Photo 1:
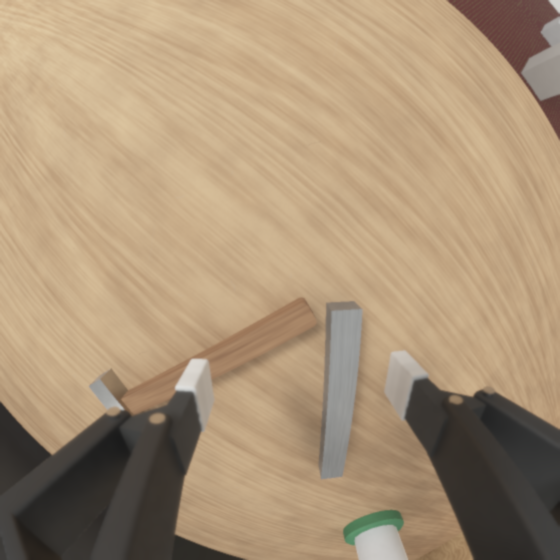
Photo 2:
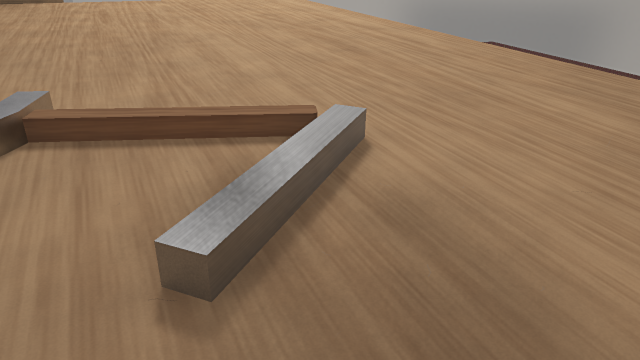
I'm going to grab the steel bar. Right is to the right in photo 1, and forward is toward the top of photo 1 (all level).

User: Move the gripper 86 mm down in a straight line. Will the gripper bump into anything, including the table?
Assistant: Yes.
